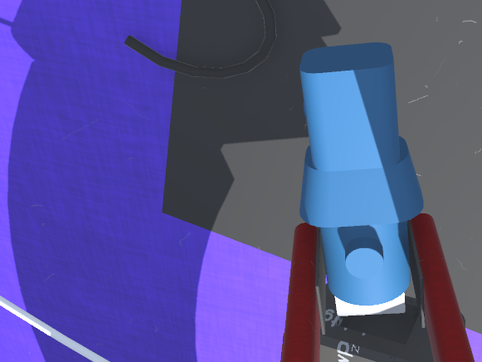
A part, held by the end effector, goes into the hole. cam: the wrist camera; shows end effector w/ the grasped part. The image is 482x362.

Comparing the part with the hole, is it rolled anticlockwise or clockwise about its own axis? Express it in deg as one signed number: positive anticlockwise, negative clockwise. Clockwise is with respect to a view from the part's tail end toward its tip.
23.3
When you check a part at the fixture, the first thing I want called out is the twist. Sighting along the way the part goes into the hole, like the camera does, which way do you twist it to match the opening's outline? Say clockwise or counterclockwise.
clockwise
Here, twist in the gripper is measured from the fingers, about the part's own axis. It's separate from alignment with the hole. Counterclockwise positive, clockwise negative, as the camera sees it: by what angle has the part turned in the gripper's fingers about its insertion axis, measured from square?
-2.2°
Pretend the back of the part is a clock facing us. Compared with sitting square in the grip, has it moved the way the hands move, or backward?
It has moved the way the hands move, 2.2°.
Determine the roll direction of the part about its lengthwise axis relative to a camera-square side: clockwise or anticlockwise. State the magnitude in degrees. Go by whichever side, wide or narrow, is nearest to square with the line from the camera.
Clockwise, 2.5 deg
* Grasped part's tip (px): (370, 299)
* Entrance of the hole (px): (378, 315)
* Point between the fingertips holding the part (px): (364, 239)
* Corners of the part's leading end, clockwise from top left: (340, 287), (400, 283), (403, 313), (339, 316)
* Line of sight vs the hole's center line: 46.2 deg
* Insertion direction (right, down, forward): [0.11, 0.91, 0.40]
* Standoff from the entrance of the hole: 6 mm
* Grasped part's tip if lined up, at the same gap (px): (377, 298)
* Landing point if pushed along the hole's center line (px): (372, 317)
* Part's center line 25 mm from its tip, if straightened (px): (364, 224)
